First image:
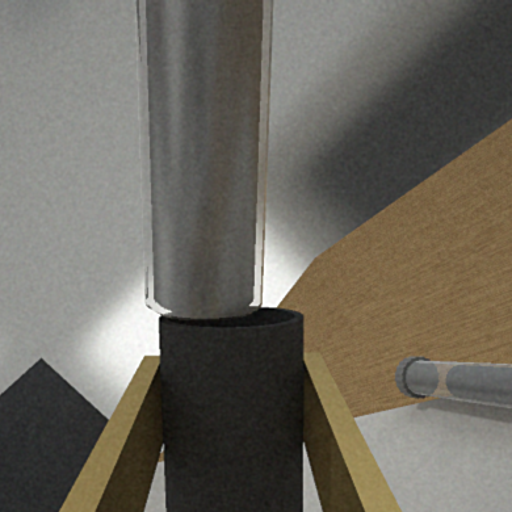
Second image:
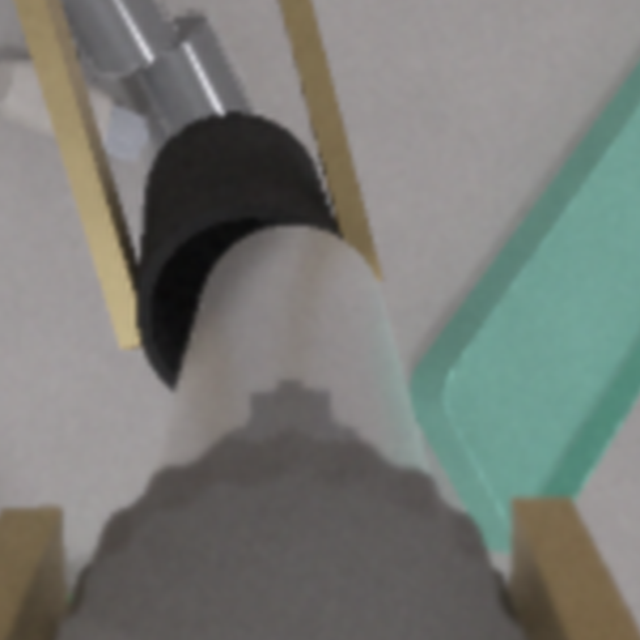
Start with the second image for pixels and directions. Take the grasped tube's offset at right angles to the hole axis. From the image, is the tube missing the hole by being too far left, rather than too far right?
No

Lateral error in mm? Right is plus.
6.2 mm

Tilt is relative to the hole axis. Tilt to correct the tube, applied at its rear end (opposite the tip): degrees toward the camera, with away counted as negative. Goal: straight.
-7°

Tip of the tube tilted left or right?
Right

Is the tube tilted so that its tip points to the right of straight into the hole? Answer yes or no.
yes

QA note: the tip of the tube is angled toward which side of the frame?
Right
